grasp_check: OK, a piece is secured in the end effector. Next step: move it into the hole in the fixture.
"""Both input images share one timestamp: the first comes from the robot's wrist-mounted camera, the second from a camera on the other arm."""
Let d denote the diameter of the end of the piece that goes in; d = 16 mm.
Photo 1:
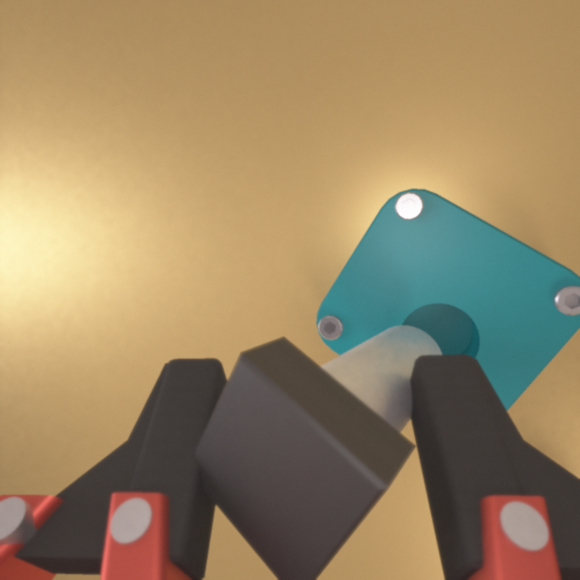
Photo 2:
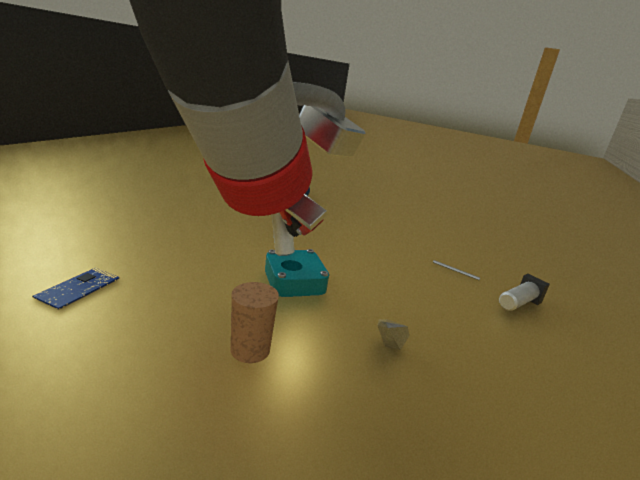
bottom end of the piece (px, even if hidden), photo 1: x=408, y=358
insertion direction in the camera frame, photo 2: [-0.14, 0.91, 0.39]
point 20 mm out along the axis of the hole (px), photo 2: x=294, y=243

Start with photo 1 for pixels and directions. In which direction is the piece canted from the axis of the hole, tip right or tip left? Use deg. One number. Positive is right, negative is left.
16
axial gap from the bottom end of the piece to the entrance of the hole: 8 mm
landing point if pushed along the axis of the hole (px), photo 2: x=284, y=263

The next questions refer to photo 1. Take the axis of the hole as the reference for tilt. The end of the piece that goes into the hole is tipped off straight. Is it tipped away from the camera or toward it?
away

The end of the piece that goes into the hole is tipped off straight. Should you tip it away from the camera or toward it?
toward

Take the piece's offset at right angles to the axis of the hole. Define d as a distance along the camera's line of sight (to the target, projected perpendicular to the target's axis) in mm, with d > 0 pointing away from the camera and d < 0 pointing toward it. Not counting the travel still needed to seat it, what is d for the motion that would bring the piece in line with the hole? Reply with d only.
-2

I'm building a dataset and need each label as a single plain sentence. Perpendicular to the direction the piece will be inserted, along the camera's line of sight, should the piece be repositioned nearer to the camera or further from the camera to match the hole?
It should be repositioned nearer to the camera.
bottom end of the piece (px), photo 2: x=285, y=254

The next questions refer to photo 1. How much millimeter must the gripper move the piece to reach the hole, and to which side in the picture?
7 mm to the right

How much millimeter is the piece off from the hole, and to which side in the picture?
7 mm to the left
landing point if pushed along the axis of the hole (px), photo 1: x=408, y=348
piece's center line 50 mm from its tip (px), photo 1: x=280, y=467
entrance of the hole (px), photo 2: x=291, y=265
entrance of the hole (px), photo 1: x=438, y=340
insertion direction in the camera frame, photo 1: [0.30, -0.14, 0.94]
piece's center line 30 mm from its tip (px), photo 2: x=281, y=218
